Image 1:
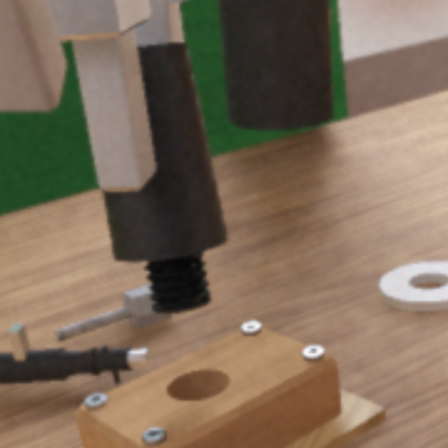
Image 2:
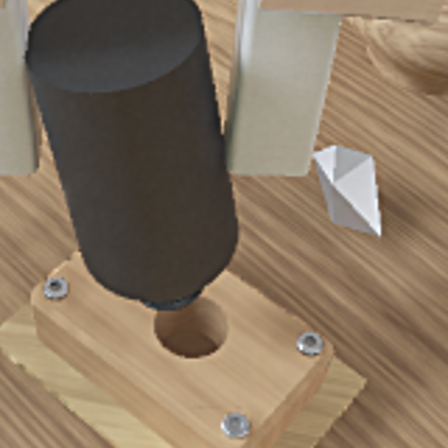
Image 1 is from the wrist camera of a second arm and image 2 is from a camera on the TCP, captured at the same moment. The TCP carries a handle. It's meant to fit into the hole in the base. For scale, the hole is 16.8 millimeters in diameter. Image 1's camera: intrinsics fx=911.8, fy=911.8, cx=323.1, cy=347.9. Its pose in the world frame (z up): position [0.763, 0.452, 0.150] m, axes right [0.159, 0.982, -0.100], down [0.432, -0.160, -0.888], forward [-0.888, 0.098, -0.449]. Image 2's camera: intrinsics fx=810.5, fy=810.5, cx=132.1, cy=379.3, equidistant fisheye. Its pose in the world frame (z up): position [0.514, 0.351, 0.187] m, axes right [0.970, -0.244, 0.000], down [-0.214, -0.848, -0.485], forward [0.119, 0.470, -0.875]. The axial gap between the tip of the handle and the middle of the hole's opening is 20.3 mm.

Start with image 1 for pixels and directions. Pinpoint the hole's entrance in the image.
[198, 384]

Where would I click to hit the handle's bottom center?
[182, 305]

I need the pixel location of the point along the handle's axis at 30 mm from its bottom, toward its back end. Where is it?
[160, 189]

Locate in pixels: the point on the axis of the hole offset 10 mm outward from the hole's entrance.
[192, 351]

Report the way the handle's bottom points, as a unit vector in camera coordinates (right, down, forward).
[0.13, 0.95, 0.30]

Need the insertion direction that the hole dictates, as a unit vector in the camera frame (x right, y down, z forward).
[0.10, 0.89, 0.45]

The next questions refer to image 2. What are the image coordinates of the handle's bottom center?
[168, 279]

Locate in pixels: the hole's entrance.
[191, 325]

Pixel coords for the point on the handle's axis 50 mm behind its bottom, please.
[127, 98]

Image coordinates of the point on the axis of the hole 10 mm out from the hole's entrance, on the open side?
[194, 299]

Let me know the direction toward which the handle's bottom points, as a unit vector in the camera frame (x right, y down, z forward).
[0.16, 0.43, 0.89]

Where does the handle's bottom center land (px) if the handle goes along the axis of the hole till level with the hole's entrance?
[165, 333]

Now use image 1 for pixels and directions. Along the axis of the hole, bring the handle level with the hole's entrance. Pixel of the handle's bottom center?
[195, 374]

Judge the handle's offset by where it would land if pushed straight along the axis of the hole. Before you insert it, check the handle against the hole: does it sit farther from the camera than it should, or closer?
Farther

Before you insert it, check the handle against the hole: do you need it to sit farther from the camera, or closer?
Closer

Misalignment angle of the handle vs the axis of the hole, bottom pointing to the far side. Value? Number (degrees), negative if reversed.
-10

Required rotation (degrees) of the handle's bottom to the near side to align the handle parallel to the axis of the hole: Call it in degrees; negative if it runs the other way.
-10
